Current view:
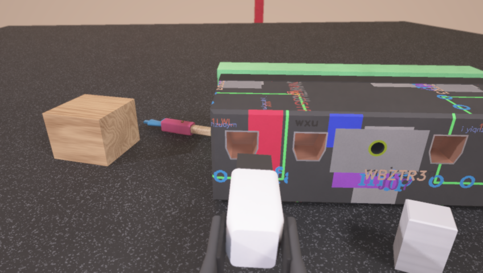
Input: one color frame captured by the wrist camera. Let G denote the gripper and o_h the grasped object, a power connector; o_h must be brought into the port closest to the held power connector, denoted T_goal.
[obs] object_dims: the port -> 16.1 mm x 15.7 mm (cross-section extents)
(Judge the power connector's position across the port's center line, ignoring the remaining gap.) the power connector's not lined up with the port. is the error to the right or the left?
to the right
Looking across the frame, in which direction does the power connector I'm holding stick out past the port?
To the right.
